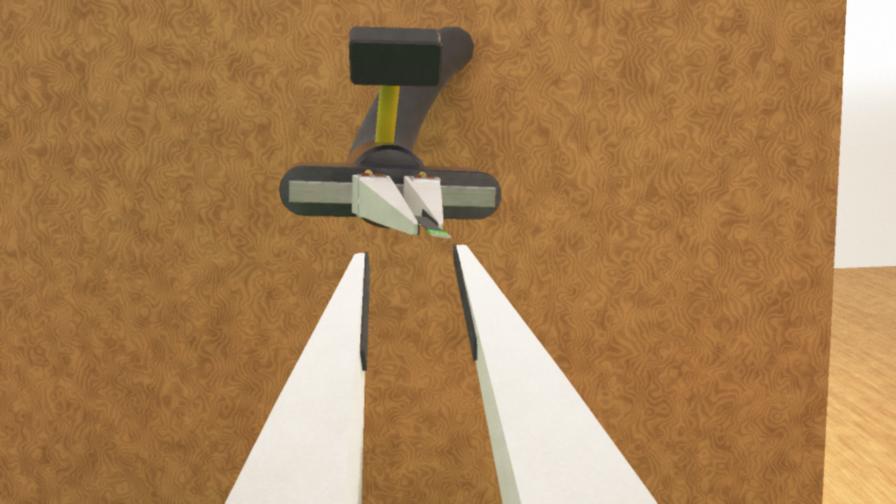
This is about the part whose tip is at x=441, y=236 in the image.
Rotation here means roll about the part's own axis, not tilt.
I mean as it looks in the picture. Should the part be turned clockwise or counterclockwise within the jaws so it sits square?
Counterclockwise
